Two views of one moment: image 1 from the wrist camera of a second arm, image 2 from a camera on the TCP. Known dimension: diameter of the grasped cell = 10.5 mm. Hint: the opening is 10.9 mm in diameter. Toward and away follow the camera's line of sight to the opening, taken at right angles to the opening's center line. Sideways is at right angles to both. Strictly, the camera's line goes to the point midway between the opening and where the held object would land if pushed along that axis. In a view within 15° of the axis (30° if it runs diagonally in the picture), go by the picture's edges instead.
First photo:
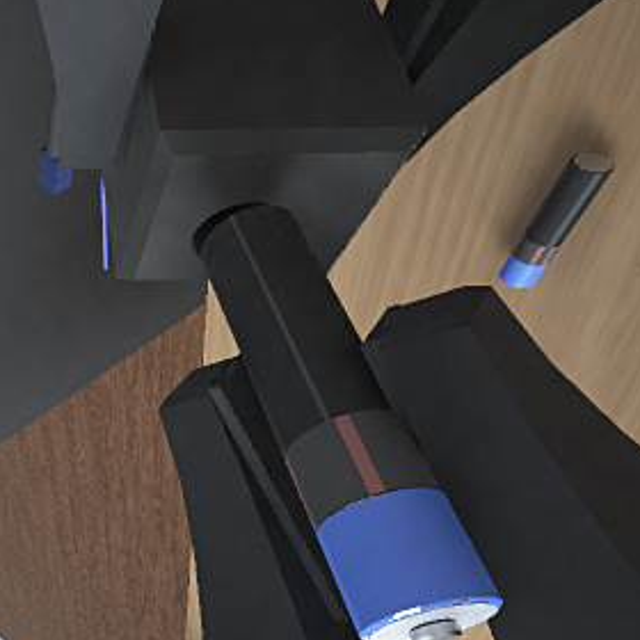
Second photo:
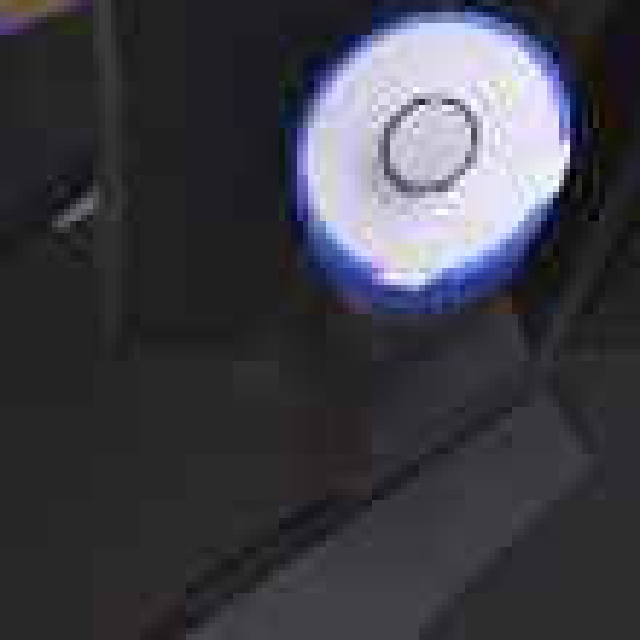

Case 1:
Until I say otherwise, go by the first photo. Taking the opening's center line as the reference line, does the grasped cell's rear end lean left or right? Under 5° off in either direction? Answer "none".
Right
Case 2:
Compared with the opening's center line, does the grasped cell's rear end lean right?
Yes
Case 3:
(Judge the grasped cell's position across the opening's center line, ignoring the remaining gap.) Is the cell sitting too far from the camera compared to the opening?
No
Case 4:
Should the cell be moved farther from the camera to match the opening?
Yes
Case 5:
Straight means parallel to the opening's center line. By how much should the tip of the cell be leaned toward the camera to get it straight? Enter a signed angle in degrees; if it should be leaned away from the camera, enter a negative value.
2.8°
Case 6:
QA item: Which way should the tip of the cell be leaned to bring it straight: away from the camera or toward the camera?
The tip should be leaned 2.8° toward the camera.
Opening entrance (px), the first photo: (239, 235)
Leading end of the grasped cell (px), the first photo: (246, 239)
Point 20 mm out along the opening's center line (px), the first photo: (272, 375)
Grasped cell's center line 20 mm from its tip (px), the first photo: (315, 383)
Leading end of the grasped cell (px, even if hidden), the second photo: (411, 275)
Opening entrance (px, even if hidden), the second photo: (466, 186)
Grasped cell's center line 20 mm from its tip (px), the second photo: (417, 230)
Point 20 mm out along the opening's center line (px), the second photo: (541, 134)
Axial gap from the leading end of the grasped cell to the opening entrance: 6.2 mm
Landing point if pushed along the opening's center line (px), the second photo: (394, 284)
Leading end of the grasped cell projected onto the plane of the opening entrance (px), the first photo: (236, 197)
